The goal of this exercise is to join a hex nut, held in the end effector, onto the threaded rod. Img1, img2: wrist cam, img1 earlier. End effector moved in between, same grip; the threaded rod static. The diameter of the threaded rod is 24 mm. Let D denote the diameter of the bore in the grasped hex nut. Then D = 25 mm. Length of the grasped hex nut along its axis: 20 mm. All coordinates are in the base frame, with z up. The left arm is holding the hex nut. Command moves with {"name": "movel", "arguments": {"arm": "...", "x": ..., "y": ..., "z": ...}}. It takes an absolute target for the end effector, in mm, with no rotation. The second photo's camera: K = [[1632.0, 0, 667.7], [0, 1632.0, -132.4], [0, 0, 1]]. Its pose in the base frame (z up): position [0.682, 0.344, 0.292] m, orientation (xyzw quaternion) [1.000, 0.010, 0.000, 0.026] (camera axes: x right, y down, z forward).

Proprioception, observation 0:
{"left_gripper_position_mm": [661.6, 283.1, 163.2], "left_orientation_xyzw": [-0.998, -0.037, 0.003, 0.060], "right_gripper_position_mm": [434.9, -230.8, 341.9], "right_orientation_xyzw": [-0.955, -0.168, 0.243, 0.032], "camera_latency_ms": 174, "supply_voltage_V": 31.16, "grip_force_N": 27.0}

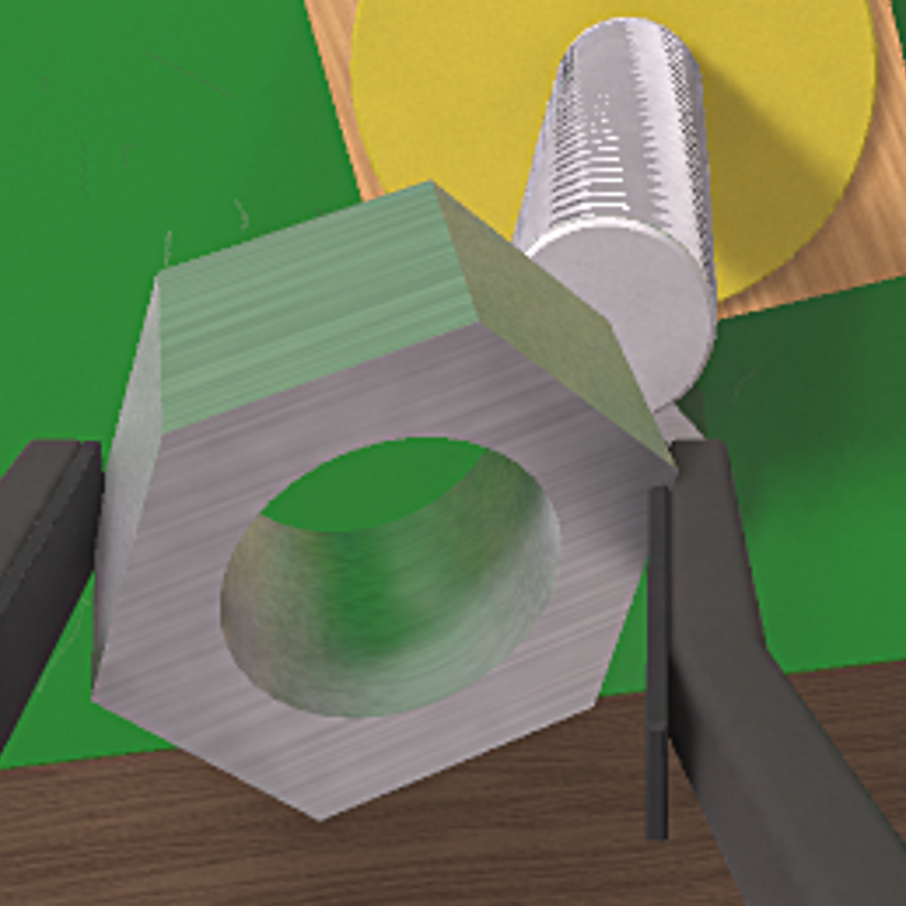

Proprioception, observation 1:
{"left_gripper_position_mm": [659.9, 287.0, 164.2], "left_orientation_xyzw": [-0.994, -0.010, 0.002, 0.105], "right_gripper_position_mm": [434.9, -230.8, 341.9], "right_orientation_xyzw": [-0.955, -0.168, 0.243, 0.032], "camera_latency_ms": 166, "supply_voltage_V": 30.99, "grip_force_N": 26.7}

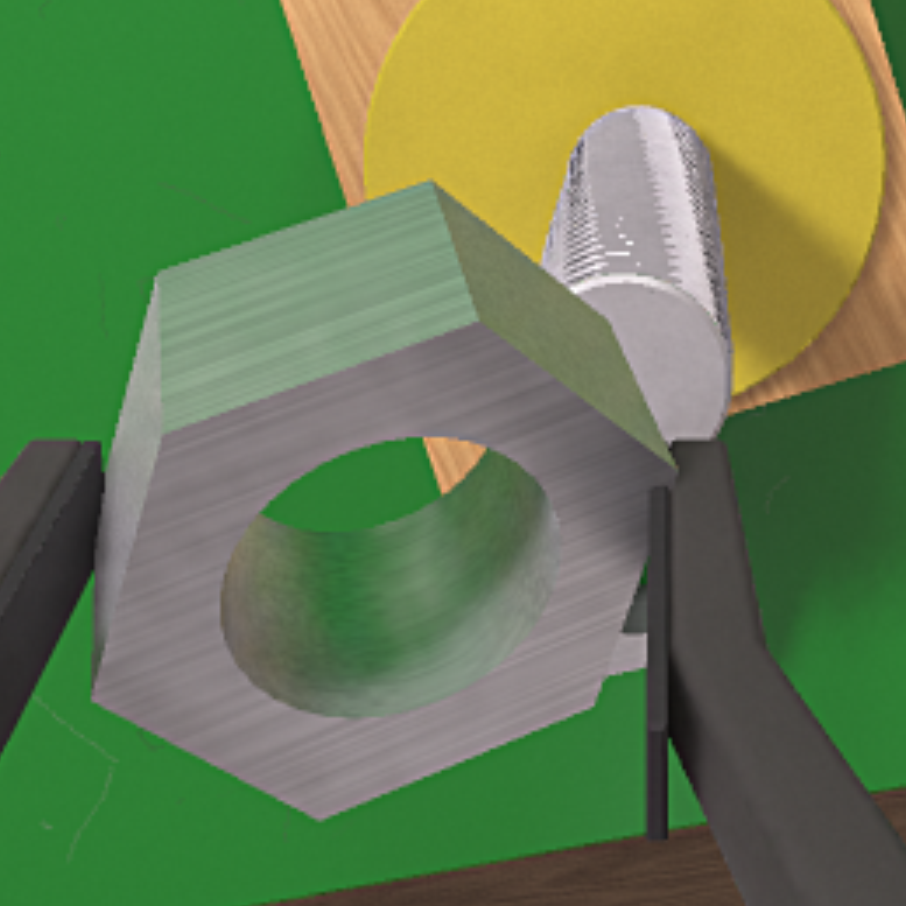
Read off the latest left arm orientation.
[-0.994, -0.010, 0.002, 0.105]

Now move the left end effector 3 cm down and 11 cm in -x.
{"name": "movel", "arguments": {"arm": "left", "x": 549.9, "y": 287.0, "z": 134.2}}
